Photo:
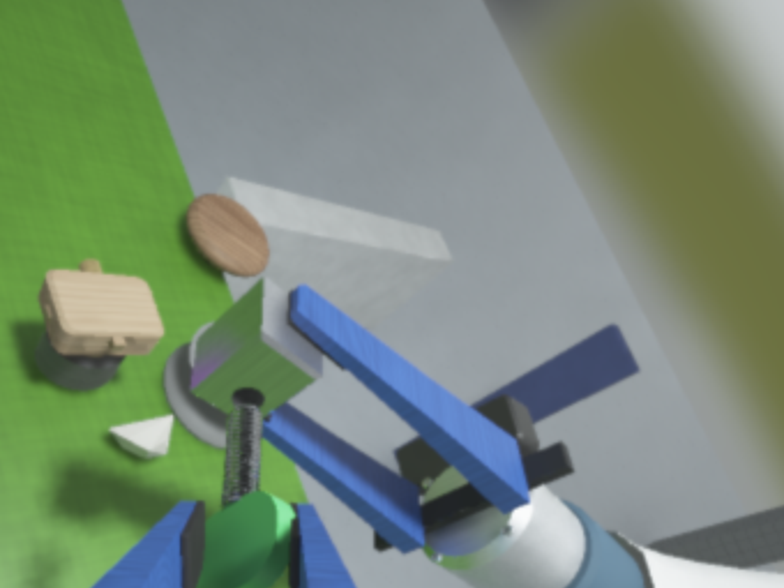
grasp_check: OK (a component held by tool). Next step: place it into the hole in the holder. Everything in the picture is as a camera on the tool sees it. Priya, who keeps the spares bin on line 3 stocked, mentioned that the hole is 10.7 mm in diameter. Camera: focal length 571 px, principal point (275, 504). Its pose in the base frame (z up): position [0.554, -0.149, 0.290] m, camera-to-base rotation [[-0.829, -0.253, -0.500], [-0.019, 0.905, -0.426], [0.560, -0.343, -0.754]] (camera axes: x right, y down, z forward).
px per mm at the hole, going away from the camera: 2.2

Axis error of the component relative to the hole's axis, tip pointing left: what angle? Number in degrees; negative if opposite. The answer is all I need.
0

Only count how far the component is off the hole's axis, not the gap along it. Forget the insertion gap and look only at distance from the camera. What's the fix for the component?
Move it away from the camera.

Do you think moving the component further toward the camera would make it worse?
Yes

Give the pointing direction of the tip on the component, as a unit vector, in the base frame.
[-0.07, -0.99, -0.11]
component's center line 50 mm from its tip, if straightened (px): (235, 575)

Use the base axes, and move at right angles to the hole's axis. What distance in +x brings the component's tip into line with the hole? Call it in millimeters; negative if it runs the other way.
-6
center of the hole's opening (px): (248, 399)
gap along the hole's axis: 17 mm

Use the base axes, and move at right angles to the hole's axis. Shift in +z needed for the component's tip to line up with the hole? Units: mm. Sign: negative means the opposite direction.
-10
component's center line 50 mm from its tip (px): (235, 575)
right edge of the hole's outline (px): (264, 400)
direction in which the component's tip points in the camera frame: [0.02, -0.84, 0.54]
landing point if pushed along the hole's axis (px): (247, 371)
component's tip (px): (245, 415)
